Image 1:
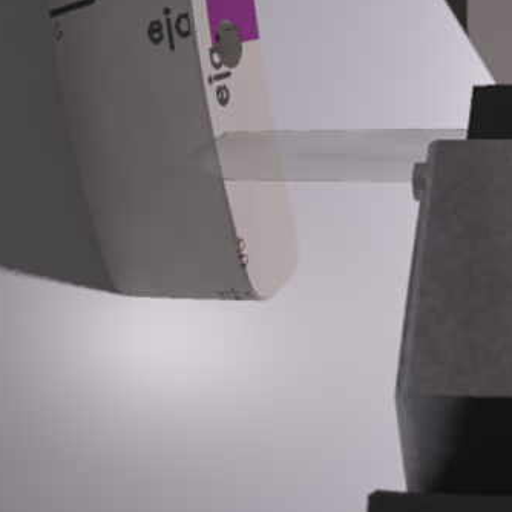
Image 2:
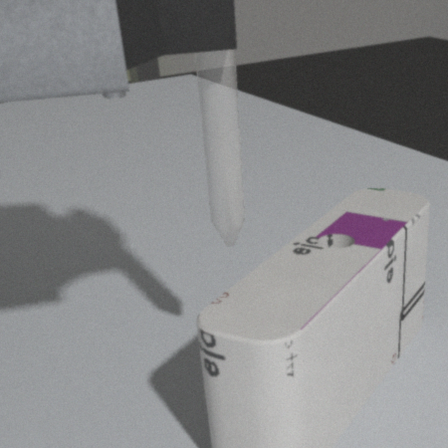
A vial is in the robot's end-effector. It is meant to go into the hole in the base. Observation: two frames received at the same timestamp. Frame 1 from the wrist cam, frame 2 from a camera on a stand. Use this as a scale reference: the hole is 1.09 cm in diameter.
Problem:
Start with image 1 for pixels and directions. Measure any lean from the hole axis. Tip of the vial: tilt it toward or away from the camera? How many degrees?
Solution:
Away, 5.1°
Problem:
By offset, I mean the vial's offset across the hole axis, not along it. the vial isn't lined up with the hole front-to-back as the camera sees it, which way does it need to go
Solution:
back, away from the camera
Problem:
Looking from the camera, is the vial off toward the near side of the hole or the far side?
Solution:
Near side
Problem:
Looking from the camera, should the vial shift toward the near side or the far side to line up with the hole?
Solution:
Far side
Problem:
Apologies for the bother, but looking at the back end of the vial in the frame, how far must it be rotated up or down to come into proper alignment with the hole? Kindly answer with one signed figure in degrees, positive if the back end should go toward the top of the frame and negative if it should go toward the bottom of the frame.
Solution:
+5.2°
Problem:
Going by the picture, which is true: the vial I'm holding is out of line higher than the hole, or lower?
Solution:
lower
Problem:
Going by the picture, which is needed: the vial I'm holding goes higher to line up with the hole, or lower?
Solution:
higher
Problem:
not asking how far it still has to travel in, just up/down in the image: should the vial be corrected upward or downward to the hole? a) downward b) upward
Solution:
b
